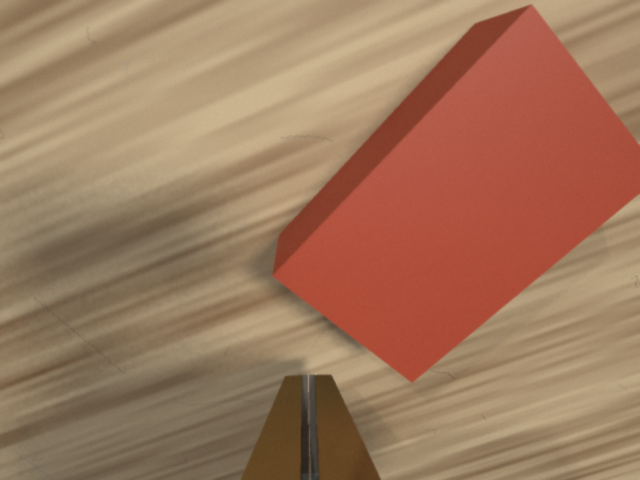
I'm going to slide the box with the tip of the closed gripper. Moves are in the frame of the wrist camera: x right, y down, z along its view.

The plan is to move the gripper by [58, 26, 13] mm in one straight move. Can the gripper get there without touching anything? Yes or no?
Yes

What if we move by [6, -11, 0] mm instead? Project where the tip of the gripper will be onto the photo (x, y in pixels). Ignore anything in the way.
[334, 331]

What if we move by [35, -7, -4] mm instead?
[465, 356]
